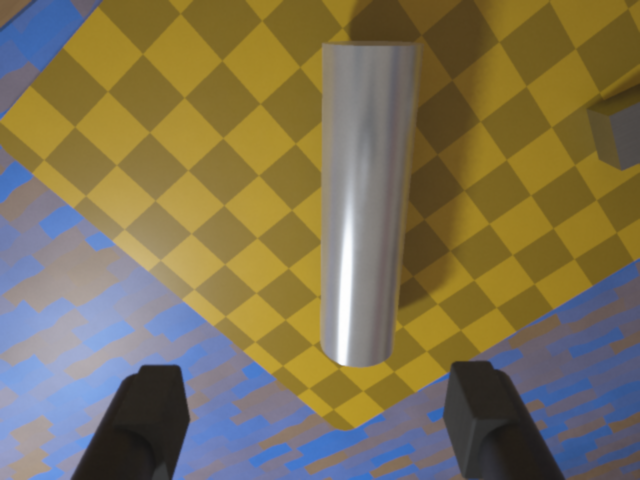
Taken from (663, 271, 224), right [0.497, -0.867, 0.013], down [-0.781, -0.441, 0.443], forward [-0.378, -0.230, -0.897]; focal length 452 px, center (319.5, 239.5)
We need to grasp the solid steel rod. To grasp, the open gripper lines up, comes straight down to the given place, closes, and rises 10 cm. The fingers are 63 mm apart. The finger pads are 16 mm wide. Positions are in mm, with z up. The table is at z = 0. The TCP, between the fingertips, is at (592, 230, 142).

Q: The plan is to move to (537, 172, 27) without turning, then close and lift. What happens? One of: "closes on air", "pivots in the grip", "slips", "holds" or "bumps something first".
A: slips
